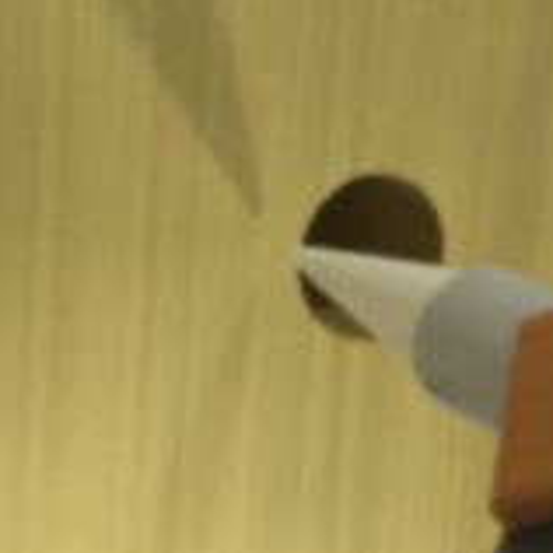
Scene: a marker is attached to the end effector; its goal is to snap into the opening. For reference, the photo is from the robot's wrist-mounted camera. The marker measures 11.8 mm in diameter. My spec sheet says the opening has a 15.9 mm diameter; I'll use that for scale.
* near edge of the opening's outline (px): (304, 230)
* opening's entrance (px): (373, 258)
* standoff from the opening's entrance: 3 mm
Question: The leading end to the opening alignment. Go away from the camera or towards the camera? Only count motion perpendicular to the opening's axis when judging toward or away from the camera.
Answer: away
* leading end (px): (293, 253)
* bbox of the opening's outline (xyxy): [297, 173, 445, 341]
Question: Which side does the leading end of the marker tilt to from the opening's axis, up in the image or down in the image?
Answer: up
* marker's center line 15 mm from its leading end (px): (393, 299)
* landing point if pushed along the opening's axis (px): (271, 244)
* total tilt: 2°
